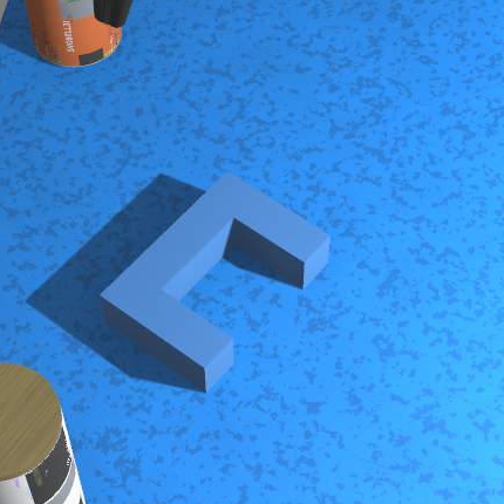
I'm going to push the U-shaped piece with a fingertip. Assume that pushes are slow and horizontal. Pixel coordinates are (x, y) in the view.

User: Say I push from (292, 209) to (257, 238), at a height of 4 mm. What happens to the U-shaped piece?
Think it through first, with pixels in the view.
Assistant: In the view, it goes mostly left.
The center of mass is at (206, 271). Projected to the push's height, it's at (207, 281).
The push's line passes through the center of mass.
Pushing left, through the center of mass, slides it with almost no turn.
Answer: It slides along with almost no turn.
